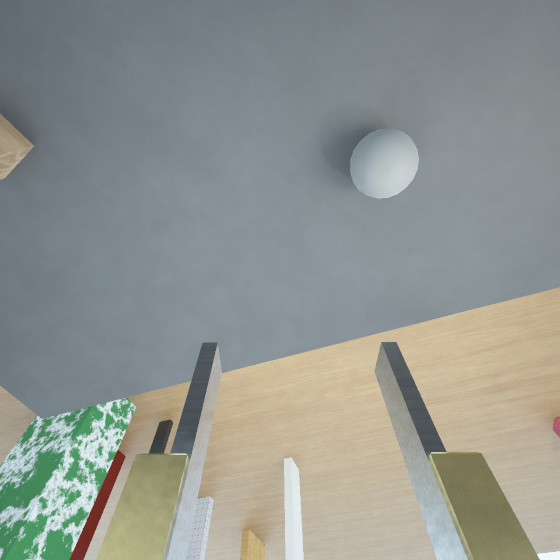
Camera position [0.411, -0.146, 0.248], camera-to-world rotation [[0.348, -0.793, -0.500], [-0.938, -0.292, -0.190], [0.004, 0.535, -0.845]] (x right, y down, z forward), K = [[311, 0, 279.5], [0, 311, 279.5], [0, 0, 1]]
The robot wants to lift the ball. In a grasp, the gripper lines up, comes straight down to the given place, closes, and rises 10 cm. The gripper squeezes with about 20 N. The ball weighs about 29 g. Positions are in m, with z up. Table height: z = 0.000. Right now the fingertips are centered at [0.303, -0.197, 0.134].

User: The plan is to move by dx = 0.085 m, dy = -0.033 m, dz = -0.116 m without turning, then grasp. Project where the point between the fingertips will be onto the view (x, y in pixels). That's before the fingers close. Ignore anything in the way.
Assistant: [376, 167]

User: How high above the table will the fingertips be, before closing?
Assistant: 0.018 m

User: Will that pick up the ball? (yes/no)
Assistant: yes
